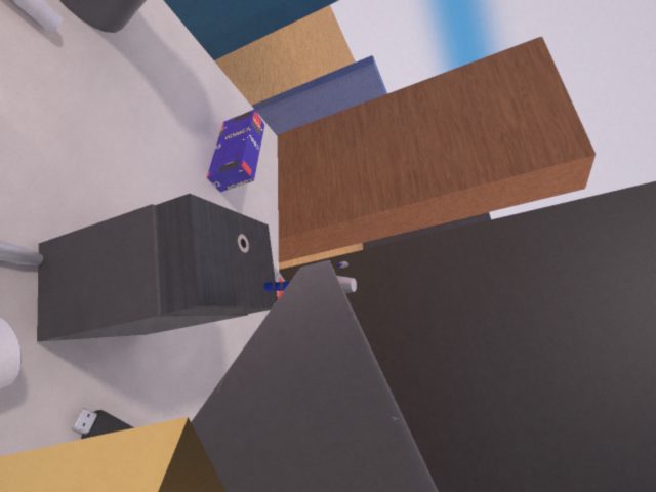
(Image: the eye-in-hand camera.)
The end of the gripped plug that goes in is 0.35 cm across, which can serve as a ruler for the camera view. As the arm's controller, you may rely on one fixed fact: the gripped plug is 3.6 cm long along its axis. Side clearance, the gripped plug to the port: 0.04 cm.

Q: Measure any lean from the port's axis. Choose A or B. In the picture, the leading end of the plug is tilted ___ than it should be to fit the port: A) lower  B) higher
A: B

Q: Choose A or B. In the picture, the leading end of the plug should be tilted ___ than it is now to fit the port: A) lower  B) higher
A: A

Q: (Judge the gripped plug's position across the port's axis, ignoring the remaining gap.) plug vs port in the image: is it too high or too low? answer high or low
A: low

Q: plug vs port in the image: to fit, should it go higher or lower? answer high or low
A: high

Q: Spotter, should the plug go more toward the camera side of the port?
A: No

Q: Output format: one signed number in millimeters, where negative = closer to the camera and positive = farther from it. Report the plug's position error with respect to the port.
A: -6.0

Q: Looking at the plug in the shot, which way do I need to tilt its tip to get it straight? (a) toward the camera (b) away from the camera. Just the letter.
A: a

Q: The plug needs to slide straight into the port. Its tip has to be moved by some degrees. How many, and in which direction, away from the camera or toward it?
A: 8 degrees, toward the camera.

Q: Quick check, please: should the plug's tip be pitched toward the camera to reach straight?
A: Yes
